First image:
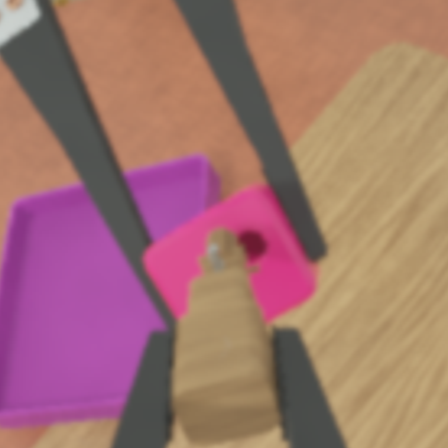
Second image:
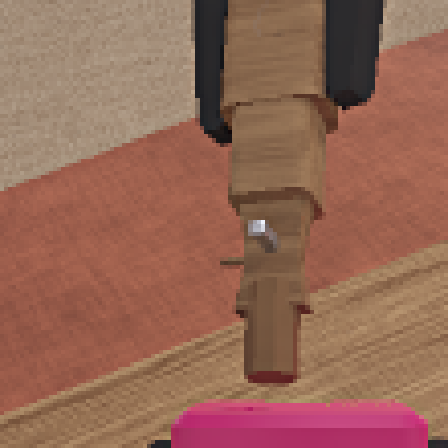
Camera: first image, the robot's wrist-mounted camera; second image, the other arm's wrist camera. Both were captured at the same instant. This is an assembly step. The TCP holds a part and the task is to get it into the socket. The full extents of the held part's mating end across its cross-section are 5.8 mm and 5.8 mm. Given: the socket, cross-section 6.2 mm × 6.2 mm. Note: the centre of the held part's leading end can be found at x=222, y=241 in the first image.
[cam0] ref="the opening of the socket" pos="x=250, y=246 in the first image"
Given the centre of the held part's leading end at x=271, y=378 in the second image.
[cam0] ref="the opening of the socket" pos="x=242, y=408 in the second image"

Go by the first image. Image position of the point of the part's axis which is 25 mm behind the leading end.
x=223, y=306
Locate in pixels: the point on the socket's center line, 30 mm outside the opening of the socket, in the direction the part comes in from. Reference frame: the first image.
x=228, y=277
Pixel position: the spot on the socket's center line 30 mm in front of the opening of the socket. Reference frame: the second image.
x=243, y=151
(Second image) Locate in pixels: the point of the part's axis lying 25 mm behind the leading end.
x=277, y=179
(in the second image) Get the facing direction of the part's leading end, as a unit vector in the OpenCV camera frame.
[0.01, 0.91, -0.41]
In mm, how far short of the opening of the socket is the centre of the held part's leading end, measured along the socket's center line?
4 mm
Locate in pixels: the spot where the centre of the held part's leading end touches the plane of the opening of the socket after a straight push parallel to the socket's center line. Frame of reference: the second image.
x=271, y=410
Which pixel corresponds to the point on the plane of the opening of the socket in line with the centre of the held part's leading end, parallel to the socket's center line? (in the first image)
x=224, y=237
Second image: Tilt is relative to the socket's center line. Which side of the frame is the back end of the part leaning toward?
Right
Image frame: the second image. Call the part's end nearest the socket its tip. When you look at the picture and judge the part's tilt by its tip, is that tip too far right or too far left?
The tip is too far left.
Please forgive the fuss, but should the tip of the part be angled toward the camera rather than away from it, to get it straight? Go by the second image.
No
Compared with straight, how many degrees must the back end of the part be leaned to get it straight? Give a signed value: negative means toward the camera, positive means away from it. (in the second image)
-18.8°
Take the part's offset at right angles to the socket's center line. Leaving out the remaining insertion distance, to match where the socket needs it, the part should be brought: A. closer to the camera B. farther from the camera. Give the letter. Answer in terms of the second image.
B
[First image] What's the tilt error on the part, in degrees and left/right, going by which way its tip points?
8.8° left
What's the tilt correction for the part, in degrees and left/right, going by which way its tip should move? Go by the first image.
8.8° right
